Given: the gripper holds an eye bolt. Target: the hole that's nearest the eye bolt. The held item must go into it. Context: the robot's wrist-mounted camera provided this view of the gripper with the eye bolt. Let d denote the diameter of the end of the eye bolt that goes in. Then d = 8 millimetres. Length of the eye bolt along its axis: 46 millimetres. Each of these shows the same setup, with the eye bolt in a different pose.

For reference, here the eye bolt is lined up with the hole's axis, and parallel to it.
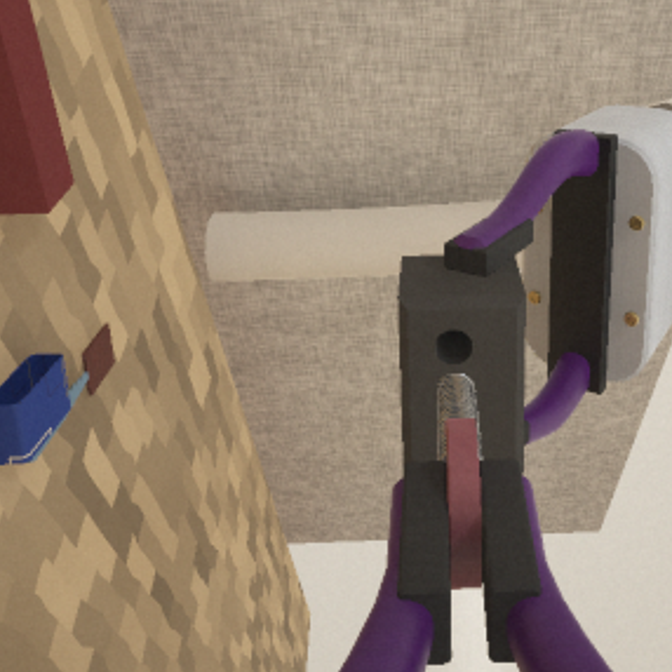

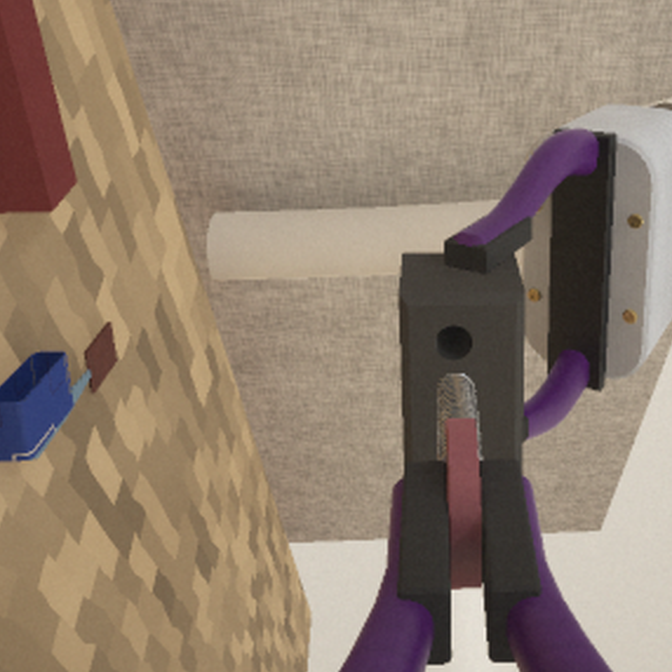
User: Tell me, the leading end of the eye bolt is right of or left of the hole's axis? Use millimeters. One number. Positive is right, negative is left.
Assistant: 0

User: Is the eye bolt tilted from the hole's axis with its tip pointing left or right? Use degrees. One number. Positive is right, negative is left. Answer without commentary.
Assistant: 0

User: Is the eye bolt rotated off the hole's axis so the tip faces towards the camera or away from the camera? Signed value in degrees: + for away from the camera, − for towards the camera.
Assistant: 0

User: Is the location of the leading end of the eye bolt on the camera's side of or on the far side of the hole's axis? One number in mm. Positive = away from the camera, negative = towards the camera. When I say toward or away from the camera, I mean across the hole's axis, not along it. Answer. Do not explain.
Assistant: 0

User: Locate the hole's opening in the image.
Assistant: [453, 343]

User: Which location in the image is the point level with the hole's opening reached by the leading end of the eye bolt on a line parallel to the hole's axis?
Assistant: [453, 342]

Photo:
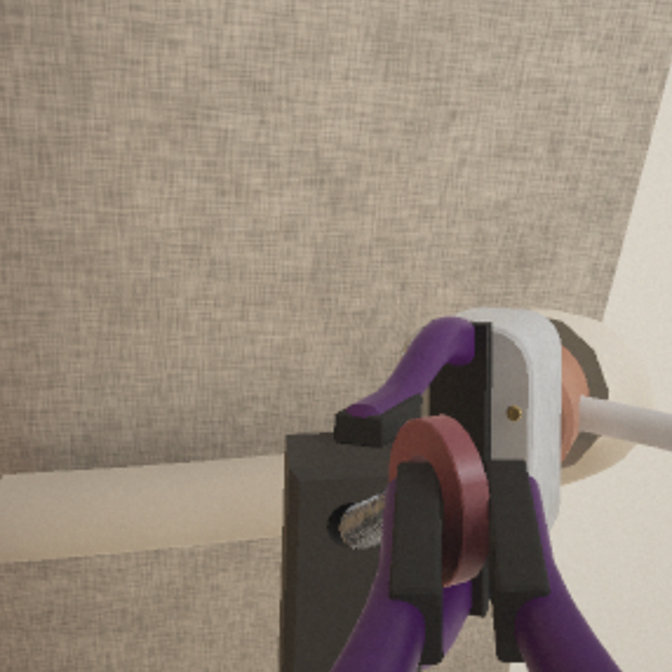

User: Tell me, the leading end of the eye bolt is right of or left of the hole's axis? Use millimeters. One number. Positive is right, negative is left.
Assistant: 2

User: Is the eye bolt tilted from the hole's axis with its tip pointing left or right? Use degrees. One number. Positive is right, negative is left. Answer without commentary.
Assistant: -23

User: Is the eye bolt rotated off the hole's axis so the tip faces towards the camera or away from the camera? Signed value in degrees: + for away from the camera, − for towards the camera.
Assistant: 22

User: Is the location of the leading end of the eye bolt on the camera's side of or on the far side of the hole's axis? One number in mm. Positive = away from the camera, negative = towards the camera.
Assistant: -3

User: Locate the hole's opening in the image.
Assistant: [348, 525]

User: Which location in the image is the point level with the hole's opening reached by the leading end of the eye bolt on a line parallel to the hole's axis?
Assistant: [352, 507]
